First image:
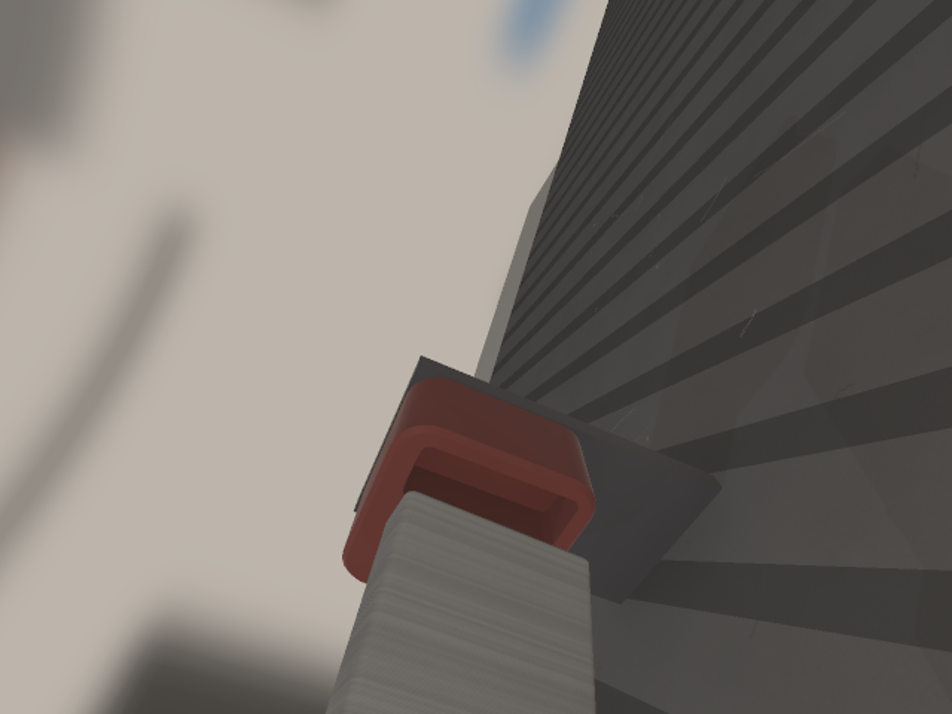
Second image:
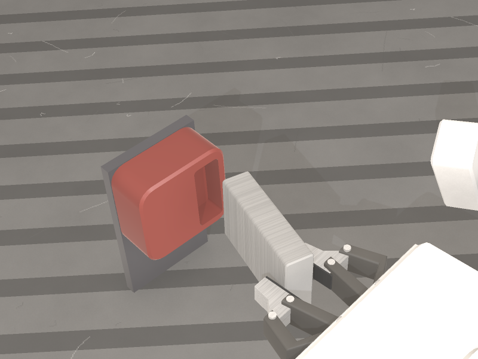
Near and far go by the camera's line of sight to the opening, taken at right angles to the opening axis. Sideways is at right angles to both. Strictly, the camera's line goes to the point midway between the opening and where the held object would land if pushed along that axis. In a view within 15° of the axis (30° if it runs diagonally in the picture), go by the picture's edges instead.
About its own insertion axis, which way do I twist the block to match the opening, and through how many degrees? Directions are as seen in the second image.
Counterclockwise, through 2 degrees.
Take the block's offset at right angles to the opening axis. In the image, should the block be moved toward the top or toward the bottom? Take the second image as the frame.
Bottom
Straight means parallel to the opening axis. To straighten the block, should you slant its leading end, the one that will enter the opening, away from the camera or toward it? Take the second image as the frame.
toward
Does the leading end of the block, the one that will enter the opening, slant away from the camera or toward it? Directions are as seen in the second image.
away
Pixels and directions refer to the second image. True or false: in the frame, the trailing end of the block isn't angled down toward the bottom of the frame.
False
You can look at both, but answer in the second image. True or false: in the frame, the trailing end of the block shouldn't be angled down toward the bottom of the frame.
True
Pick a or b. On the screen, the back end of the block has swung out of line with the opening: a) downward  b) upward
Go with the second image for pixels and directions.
a
